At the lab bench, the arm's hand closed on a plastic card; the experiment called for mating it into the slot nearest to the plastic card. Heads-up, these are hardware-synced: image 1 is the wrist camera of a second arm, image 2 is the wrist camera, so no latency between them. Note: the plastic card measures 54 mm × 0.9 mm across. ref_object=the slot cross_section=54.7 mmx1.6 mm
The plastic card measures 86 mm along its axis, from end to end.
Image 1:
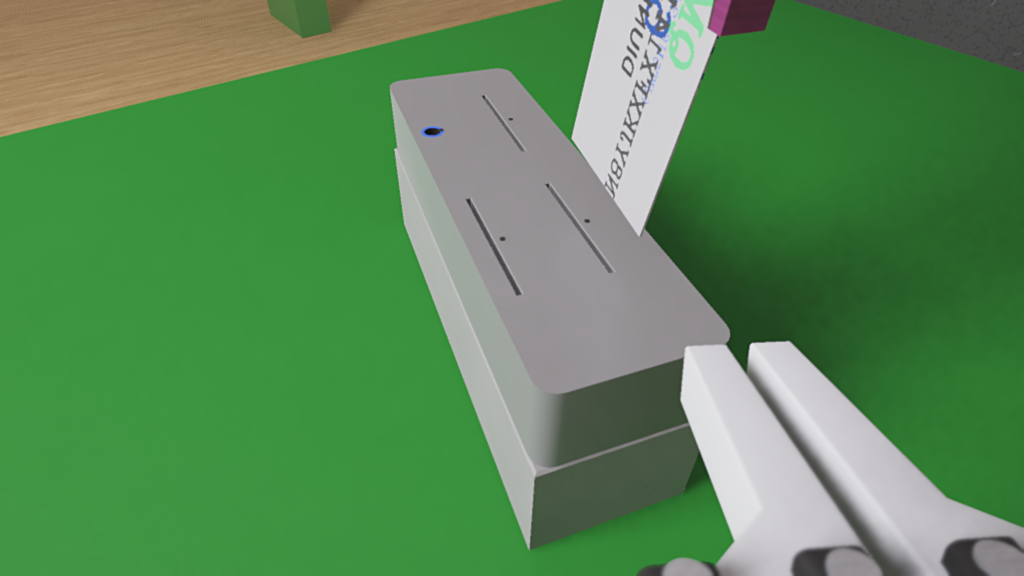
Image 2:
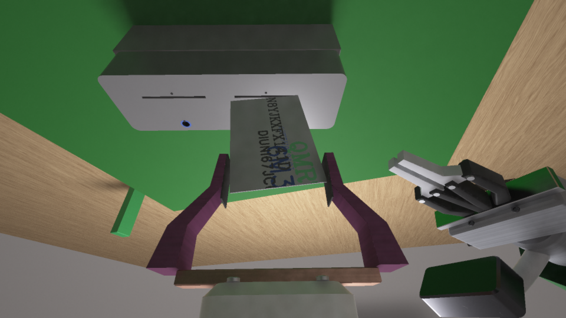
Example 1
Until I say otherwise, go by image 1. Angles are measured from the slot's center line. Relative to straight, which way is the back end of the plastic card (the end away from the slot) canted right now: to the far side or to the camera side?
Camera side
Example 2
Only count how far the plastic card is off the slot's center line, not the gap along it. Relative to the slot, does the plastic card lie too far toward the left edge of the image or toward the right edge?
It lies too far toward the right edge.
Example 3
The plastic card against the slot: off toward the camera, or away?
away
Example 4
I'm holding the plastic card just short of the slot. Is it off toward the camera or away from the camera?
It's off away from the camera.
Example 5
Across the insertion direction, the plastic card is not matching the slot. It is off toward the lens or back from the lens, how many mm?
Back from the lens, 5 mm.
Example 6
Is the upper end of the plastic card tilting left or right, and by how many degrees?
Right, 7 degrees
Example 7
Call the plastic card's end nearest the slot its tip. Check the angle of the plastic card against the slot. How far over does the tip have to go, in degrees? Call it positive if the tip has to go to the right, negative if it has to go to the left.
+7°
